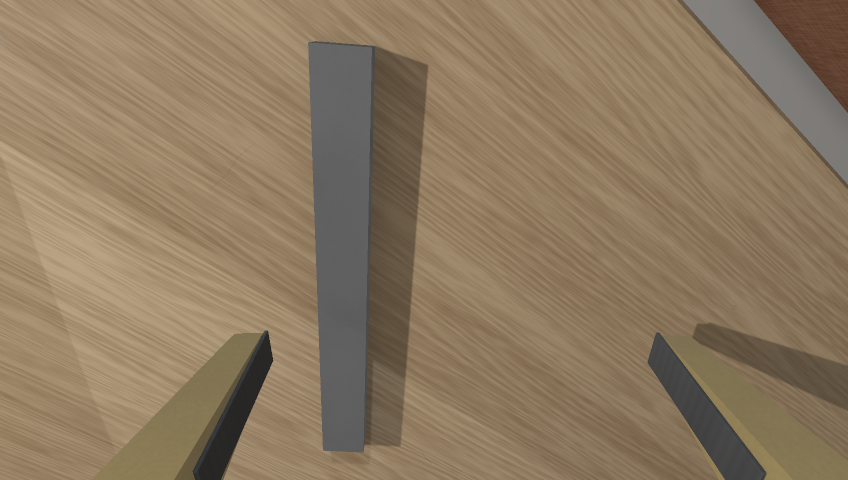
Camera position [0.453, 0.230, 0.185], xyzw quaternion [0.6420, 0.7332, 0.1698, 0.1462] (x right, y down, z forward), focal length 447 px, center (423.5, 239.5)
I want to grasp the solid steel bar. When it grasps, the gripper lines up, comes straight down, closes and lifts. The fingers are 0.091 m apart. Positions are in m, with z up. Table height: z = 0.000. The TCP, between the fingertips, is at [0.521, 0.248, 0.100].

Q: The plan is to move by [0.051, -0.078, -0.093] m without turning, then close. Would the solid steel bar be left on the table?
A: Yes.
